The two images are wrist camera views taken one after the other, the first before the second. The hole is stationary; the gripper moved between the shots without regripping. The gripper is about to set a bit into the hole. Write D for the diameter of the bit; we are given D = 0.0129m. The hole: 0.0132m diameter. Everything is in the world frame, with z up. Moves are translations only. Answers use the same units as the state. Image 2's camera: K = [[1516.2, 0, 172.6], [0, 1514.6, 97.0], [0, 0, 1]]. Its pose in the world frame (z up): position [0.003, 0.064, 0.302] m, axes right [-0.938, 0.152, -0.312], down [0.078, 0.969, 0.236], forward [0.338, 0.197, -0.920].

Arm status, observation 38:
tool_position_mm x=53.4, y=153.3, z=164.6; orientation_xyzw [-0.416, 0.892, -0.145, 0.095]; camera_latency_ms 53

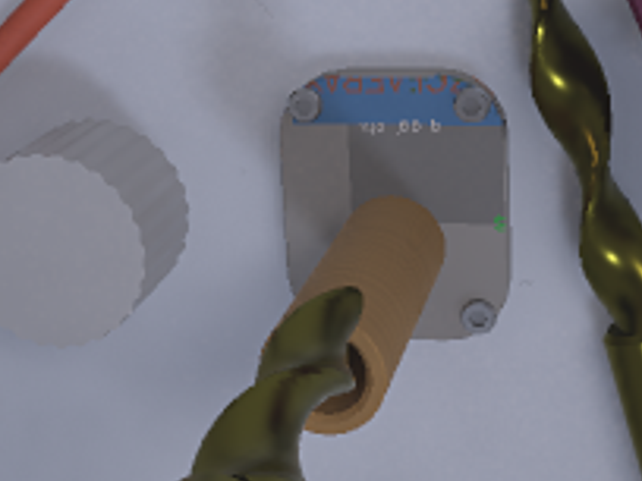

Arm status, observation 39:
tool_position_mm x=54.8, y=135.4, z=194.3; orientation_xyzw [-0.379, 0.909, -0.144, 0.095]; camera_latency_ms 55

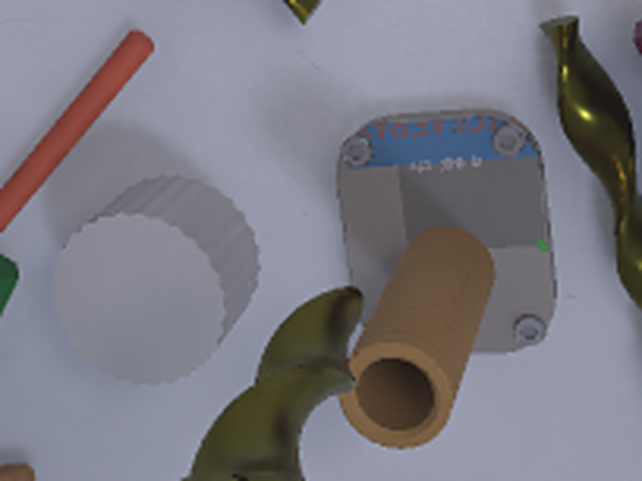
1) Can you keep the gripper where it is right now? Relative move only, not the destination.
x=0.0, y=0.0, z=0.0
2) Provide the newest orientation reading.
[-0.379, 0.909, -0.144, 0.095]
